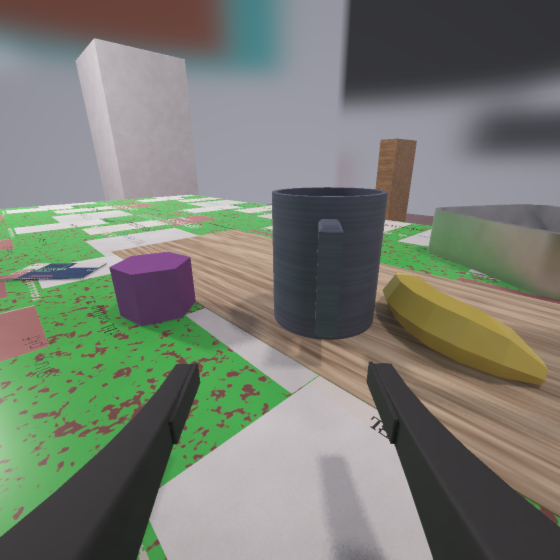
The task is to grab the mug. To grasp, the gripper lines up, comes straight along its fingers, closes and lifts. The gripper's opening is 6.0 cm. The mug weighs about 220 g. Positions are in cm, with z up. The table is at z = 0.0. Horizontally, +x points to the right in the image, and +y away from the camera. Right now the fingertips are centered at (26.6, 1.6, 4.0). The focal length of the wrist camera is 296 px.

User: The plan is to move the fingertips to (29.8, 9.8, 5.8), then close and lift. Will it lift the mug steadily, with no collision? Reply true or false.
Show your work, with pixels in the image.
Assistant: Open fingertips: (284, 256) and (386, 255)
Their height above the table: 5.8 cm
Way in: clear.
The fingers overlap it by 2.7 cm from their tips.
Width at the pads: 1.1 cm
Once gripped, the pads press on it head-on.
Weight: about 220 g
Center of mass: (325, 267)
The pads can hold that.
Answer: true

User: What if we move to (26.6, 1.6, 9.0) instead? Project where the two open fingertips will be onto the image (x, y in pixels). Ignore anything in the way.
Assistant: (181, 233) and (383, 231)
